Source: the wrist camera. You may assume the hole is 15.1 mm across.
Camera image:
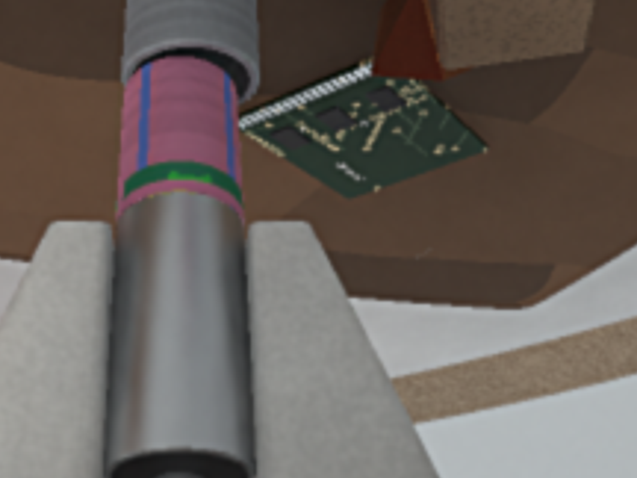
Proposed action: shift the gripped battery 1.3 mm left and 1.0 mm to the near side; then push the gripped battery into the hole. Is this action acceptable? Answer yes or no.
No. That move goes the wrong way. Swing the gripped battery's rear end 12° to the far side, pivoting on its tip. Shift the gripped battery 1.3 mm right and 1.0 mm to the near side. Then slide it straight in.
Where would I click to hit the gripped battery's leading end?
(180, 96)
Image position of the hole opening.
(190, 81)
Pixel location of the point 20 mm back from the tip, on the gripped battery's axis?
(180, 223)
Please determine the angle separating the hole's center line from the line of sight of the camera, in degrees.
56
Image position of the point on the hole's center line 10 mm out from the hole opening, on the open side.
(190, 150)
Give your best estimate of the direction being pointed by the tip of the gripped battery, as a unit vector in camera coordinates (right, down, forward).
[0.00, -0.73, 0.69]
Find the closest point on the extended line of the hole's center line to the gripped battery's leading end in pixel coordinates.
(190, 91)
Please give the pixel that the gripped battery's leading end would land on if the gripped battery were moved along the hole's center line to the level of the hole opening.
(180, 86)
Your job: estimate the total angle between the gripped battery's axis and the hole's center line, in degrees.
12
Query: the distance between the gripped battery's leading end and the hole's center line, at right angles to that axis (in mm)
1.7
